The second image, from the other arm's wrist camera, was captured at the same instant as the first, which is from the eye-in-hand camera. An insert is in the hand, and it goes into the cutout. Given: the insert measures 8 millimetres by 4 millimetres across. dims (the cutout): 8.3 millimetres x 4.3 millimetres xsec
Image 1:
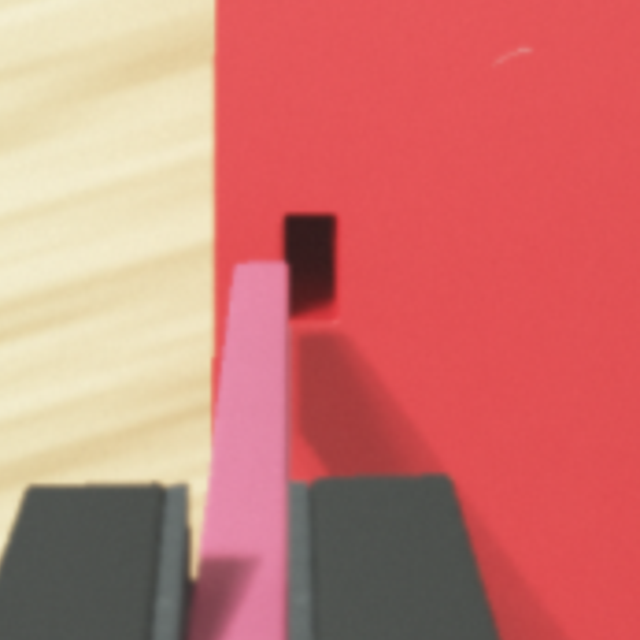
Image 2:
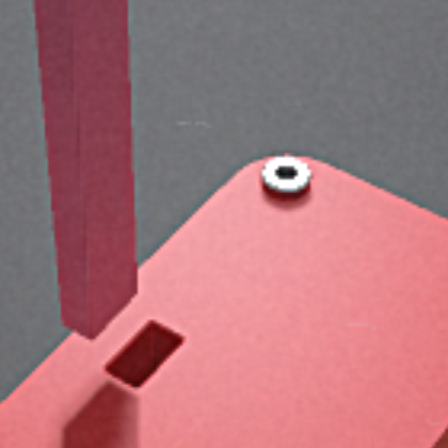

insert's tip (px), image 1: (262,317)
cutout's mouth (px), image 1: (310,268)
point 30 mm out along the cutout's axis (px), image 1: (315,355)
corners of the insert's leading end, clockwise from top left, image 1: (234,263), (288,262), (290,370), (236,372)
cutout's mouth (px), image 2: (144,353)
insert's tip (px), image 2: (100,307)
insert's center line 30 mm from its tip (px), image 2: (86,80)
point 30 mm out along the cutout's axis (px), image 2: (140,136)
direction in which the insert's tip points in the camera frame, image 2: [0.05, 0.70, 0.71]
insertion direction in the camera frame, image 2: [0.04, 0.71, 0.70]
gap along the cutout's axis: 7 mm
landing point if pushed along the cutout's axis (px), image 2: (102,351)
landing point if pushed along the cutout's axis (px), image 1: (263,299)
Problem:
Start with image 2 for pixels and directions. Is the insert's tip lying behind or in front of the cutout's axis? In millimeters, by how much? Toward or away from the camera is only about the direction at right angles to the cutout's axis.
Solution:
0 mm
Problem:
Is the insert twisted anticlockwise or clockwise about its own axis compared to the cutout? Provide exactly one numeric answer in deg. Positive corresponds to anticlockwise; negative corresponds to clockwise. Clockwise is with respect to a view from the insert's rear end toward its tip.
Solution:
2
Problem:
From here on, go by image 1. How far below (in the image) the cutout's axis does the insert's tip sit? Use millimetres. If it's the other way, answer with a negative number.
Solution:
2
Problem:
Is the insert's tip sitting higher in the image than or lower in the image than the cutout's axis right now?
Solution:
lower
